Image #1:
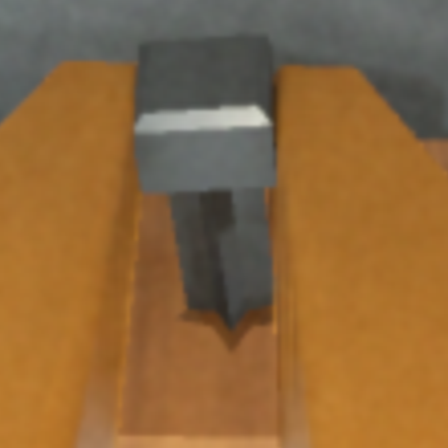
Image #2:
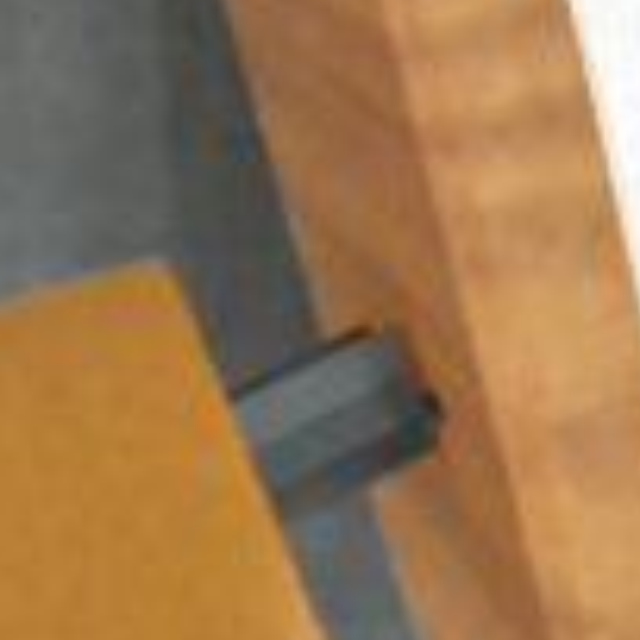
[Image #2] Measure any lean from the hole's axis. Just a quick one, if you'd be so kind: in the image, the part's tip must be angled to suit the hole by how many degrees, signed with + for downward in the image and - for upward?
+6°
